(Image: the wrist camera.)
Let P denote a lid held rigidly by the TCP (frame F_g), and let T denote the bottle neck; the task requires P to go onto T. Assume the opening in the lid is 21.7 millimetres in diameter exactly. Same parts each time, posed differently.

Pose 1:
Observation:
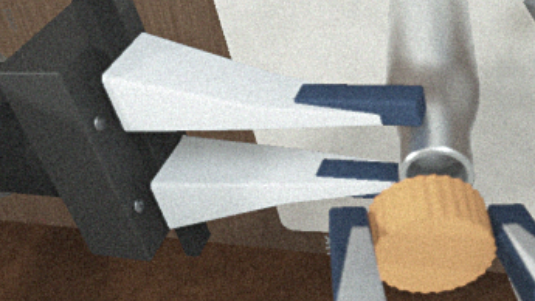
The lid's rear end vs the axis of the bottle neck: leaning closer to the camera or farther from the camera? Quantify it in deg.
farther, 6°
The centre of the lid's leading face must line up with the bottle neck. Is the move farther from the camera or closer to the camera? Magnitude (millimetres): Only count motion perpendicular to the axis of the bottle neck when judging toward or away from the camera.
farther, 9 mm

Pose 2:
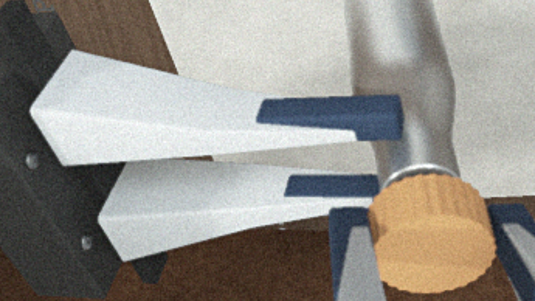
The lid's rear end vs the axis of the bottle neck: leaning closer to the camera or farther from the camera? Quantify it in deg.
0°
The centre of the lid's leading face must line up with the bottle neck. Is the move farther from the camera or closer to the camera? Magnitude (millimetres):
0 mm

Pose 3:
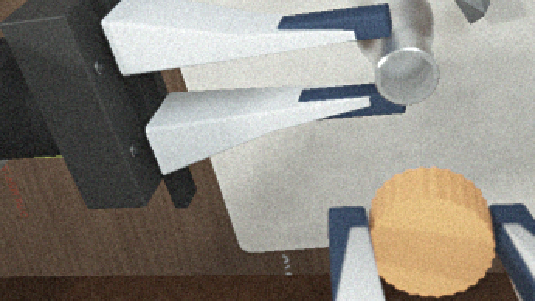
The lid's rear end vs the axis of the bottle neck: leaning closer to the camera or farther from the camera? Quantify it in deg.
closer, 4°
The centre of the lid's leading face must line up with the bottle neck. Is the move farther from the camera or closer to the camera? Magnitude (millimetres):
closer, 2 mm

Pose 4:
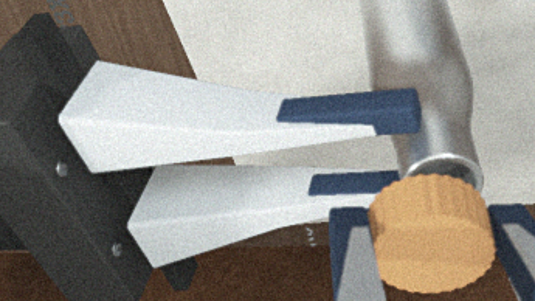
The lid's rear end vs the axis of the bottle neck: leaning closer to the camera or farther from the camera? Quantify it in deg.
farther, 2°

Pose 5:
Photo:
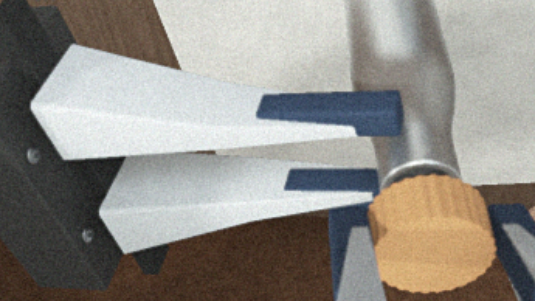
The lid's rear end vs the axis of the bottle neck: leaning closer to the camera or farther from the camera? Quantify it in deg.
0°
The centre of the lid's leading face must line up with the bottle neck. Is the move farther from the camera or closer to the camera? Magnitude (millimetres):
0 mm

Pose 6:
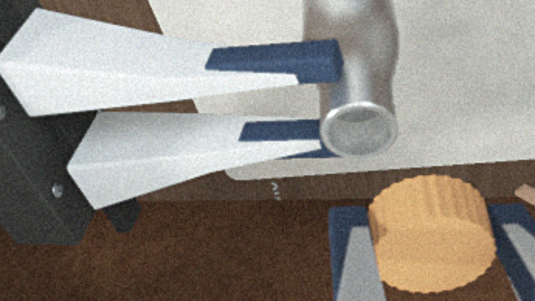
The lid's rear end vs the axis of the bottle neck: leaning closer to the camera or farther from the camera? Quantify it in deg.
0°
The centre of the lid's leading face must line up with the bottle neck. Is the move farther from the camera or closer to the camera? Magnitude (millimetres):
closer, 6 mm

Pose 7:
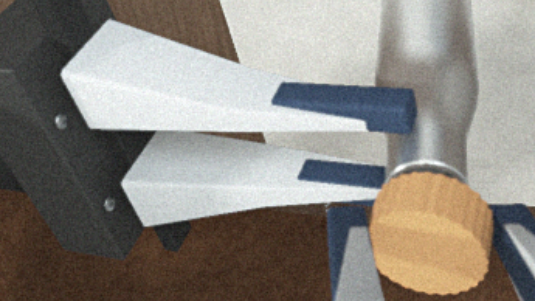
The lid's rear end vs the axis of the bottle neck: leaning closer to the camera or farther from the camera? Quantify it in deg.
closer, 2°
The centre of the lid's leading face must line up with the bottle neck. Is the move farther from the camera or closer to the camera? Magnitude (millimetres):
closer, 1 mm

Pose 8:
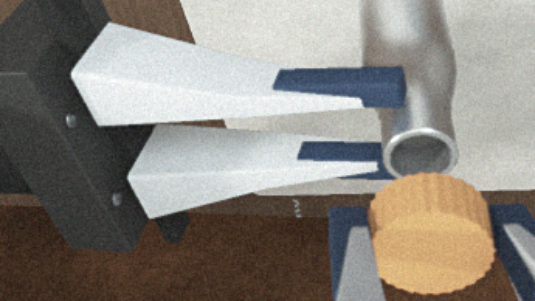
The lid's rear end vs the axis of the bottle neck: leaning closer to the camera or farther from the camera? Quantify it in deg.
closer, 2°
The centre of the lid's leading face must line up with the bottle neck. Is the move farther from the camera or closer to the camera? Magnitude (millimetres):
farther, 6 mm
